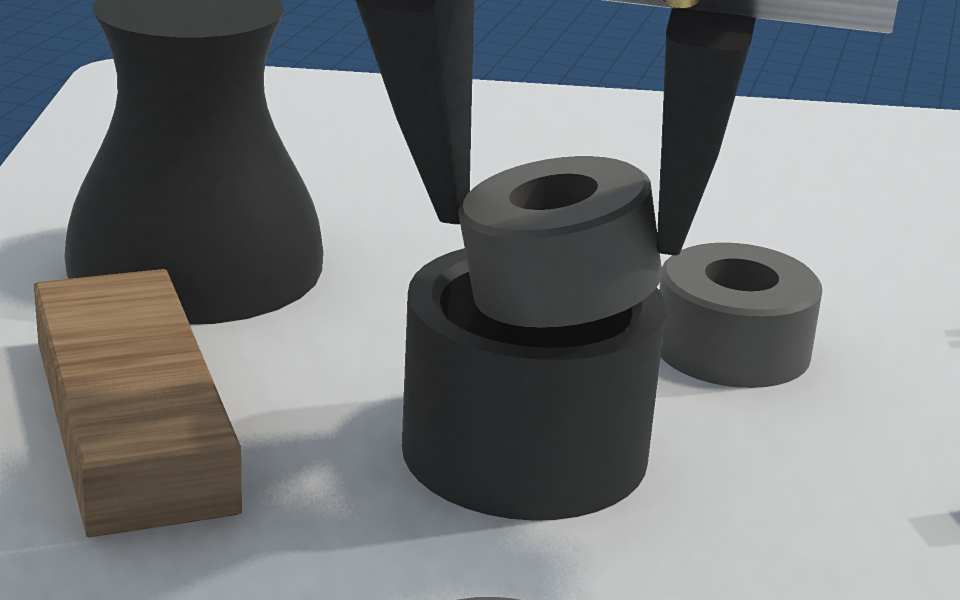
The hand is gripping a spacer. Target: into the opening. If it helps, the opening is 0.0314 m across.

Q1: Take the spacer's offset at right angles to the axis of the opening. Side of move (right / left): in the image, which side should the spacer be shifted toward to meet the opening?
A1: Left

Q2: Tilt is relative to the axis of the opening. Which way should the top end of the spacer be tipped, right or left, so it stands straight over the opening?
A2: It should be tipped right.

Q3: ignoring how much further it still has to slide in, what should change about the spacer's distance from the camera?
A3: make it farther

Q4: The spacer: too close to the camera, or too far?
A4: Too close

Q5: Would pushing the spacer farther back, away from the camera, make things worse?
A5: No
